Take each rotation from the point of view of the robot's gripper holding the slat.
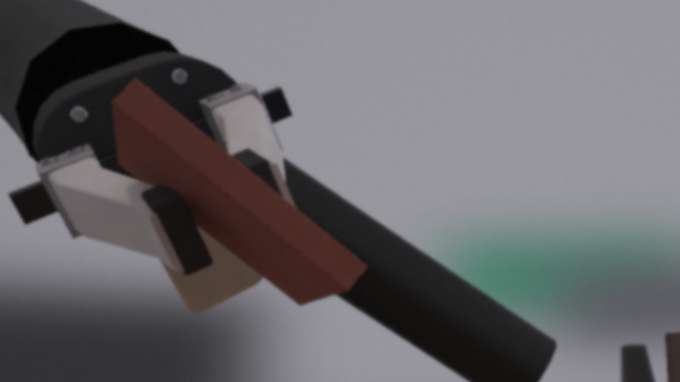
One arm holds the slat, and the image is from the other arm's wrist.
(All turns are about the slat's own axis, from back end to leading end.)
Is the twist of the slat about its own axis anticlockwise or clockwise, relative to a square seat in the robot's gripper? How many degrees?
clockwise, 25°

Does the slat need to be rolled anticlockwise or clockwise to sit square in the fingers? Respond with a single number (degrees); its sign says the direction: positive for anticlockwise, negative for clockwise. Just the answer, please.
+25
